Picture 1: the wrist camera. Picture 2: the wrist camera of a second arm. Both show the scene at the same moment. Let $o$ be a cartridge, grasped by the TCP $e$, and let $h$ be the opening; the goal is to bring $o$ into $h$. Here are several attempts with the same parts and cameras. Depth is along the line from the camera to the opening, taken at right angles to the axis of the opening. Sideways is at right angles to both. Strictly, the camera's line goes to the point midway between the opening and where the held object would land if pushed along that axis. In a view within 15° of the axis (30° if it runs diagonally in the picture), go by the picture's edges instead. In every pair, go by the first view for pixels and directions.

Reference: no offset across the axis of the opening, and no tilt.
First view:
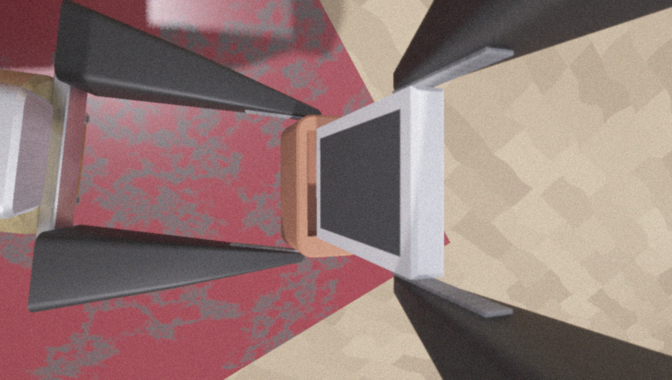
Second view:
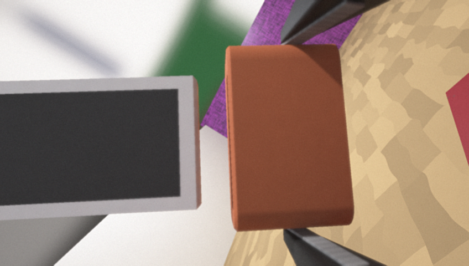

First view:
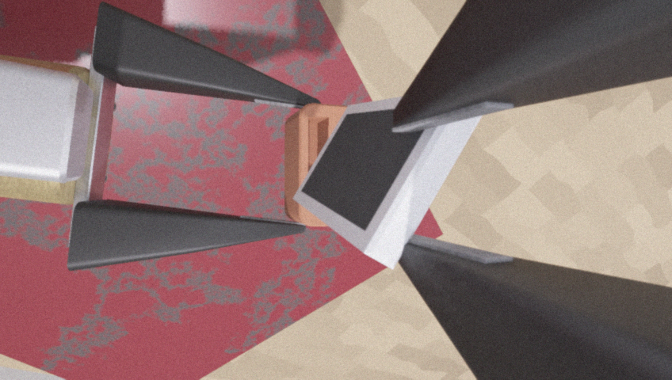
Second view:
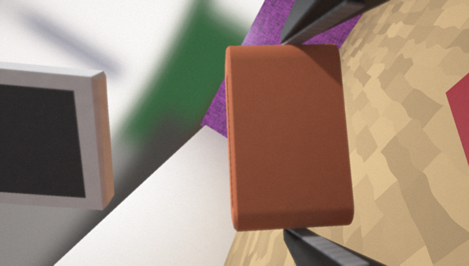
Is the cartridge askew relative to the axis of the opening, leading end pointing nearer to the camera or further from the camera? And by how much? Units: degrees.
2° further
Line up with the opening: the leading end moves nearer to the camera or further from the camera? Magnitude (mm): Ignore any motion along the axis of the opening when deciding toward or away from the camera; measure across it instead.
5 mm further
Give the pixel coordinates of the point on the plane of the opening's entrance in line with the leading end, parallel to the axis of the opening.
(305, 161)
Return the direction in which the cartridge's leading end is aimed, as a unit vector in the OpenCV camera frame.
[-0.30, -0.14, 0.94]
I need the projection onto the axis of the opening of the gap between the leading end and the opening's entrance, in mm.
31

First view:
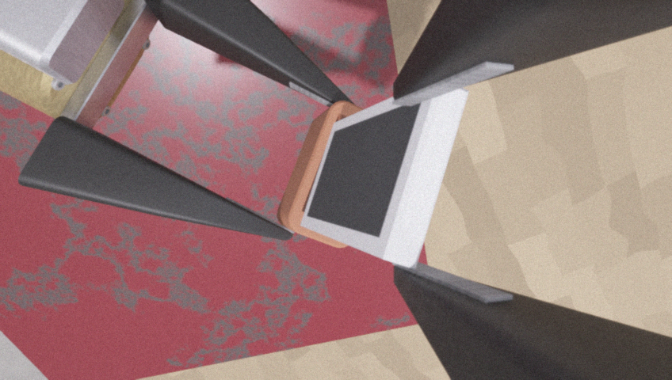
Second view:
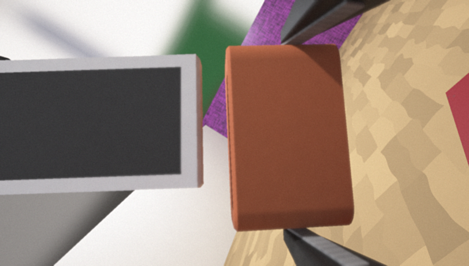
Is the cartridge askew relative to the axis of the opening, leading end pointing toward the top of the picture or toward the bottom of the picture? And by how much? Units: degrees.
2° up
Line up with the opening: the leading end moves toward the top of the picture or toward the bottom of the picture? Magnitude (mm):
4 mm up
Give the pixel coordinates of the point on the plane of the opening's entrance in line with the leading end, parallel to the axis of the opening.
(320, 178)
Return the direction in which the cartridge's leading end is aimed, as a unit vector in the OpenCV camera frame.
[-0.31, -0.01, 0.95]
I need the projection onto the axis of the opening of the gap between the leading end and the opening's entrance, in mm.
7

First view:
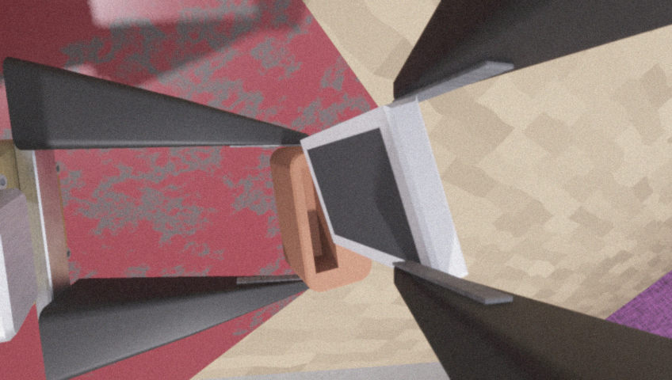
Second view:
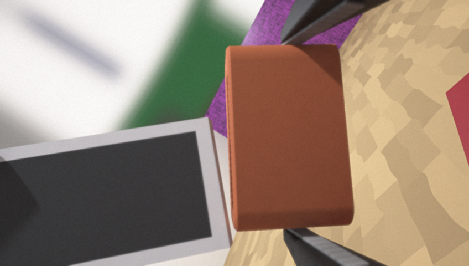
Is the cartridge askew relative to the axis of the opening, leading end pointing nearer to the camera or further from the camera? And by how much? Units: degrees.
6° further
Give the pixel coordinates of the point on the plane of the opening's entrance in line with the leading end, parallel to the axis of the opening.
(323, 187)
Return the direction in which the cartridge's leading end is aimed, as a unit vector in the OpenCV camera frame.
[-0.31, -0.01, 0.95]
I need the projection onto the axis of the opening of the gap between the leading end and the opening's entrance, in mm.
3
